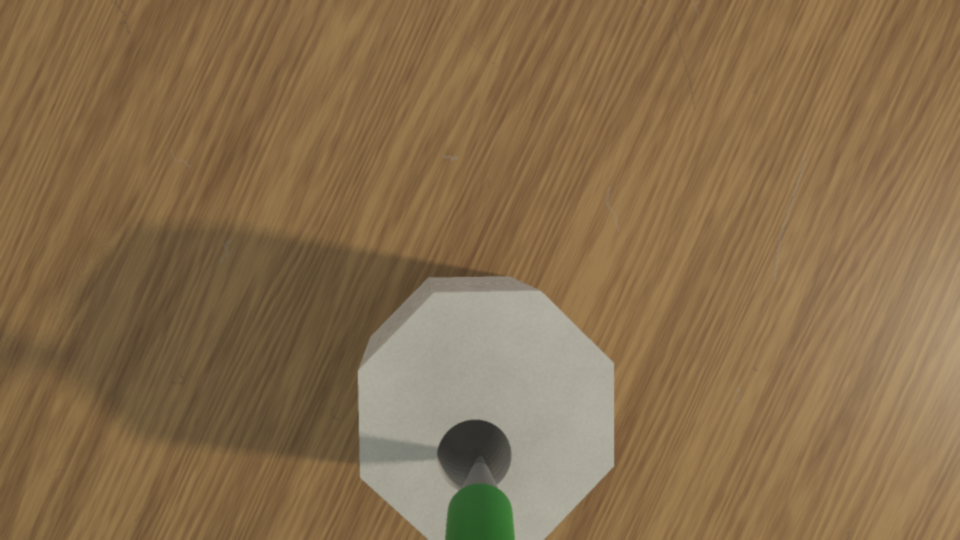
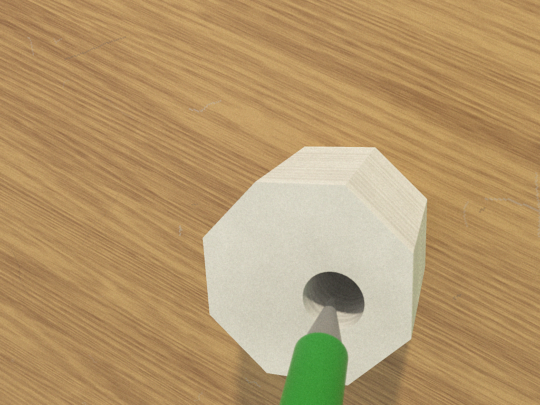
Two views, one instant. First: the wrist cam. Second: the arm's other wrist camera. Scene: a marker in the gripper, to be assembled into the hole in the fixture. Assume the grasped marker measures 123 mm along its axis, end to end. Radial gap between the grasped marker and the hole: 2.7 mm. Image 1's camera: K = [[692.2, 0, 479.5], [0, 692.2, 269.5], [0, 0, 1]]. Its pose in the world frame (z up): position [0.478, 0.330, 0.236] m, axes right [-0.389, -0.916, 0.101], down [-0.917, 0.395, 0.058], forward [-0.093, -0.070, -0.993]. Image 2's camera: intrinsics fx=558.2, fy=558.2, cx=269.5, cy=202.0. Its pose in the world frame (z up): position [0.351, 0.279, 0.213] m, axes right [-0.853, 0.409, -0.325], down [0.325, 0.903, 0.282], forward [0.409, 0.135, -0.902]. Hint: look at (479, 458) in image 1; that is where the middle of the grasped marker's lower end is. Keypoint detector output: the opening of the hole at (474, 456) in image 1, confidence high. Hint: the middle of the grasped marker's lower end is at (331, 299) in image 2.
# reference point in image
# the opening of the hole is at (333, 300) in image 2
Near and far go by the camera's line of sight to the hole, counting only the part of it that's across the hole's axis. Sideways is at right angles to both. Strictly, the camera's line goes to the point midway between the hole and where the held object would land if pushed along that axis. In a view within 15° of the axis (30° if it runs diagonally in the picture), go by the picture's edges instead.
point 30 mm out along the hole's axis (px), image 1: (486, 500)
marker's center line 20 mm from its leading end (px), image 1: (479, 496)
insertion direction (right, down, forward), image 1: [-0.10, -0.06, 0.99]
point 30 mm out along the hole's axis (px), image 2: (307, 350)
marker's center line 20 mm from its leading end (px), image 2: (324, 338)
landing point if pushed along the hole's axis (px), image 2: (333, 297)
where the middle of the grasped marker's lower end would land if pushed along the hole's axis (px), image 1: (479, 456)
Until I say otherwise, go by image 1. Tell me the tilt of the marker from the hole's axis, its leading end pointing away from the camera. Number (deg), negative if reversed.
-5
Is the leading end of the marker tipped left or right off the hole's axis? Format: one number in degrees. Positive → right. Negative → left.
7
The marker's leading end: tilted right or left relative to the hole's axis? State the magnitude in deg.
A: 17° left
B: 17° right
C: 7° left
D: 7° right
D
